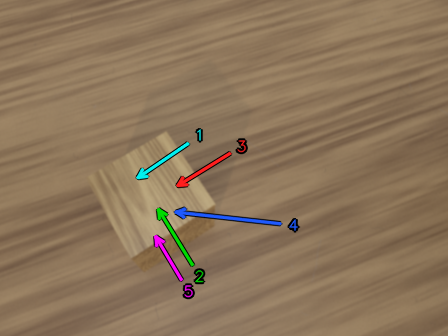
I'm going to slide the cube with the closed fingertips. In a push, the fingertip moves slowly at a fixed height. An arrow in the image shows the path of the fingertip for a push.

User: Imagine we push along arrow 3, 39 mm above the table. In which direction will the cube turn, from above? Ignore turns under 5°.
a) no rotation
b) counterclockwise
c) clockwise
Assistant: a
